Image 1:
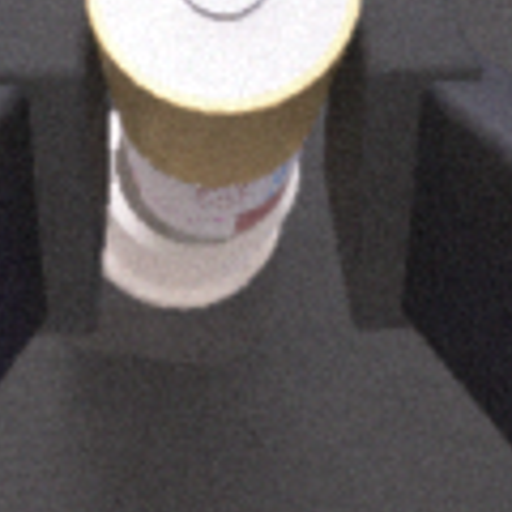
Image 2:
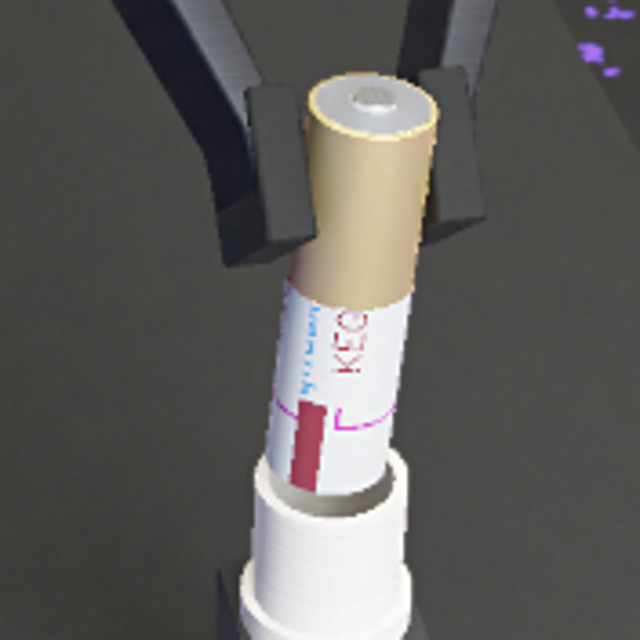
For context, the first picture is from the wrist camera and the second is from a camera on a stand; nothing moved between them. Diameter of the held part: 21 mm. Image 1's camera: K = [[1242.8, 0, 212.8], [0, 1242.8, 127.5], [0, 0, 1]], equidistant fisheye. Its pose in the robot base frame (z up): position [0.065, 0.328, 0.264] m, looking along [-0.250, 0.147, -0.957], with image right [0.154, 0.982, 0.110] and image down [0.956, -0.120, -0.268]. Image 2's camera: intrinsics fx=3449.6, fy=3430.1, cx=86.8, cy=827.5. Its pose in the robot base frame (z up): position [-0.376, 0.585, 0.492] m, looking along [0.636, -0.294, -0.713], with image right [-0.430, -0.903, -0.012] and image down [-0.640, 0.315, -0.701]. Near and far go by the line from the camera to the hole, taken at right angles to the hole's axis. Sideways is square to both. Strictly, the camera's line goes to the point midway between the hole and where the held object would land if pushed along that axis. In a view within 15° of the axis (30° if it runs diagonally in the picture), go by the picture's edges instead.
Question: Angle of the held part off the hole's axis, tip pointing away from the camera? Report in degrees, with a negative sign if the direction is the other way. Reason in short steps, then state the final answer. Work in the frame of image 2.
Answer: Tip at [325, 460]
50 mm back along its center line: [358, 212]
If it were straight, that would be at [336, 224]
The difference has a component of 15.1 px away from the camera
At about 3.57 px/mm, that's 15.1 / 3.57 = 4.2 mm
Its top leans asin(4.2 / 50) = 5° that way, so its tip points toward the camera
Answer: -5

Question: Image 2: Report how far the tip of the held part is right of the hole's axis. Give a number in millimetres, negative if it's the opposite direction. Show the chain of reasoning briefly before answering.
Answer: Tip at [325, 460], hole at [331, 477]
Gap along the axis ≈ 3.9 mm
Pushed straight in, it lands at [324, 478]
Its miss has a component of 7.1 px left
Scale that way ≈ 5.73 px/mm
Offset = 7.1 / 5.73 = 1.2 mm
Answer: -1.2

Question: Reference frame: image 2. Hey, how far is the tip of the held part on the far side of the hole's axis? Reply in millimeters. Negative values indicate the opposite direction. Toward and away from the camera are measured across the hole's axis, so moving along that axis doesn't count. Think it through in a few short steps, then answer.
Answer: Image 2: tip at [325, 460], hole at [331, 477]
Image 1: tip at [212, 157], hole at [199, 163]
Let g be the gap along the axis, d the offset away from image 2's camera, and s the offset to the right in image 2
s ≈ -1.2 mm
In image 2 it looks 2.8 mm out along the axis: 0.77 g + 0.64 d = 2.8
In image 1 it looks 1.3 mm out along the axis: 0.26 g - 0.97 d - 0.01 s = 1.3
Solving: g = 3.9 mm, d = -0.3 mm
Answer: -0.3
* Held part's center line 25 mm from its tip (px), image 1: [215, 113]
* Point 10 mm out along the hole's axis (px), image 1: [207, 144]
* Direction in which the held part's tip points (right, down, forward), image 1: [-0.01, 0.22, 0.98]
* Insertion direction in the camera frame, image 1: [-0.11, 0.27, 0.96]
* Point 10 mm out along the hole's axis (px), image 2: [333, 432]
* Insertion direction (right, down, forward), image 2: [0.01, 0.70, 0.71]
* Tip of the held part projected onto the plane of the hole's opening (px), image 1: [208, 164]

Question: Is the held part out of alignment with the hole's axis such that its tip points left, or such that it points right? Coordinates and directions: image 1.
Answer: Right

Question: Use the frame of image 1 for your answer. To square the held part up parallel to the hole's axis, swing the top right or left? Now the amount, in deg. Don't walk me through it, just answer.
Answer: 4° right
